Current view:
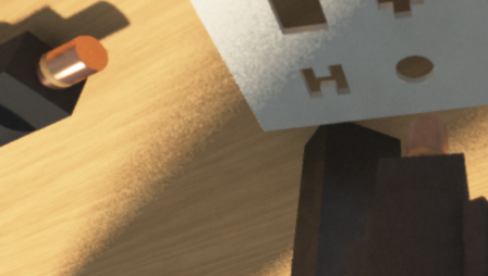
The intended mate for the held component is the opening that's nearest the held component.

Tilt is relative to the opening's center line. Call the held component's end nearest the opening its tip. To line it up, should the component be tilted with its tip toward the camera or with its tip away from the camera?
Tilt it 5° with its tip toward the camera.

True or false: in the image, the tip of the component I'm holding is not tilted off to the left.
True

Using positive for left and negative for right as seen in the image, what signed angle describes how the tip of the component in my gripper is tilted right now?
-4°

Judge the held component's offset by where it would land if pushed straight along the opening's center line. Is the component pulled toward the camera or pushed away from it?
pushed

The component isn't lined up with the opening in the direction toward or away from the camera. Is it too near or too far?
Too far

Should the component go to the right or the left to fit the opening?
It should go to the left.

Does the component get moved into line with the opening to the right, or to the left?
left

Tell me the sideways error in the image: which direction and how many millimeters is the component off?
Right, 2.7 mm
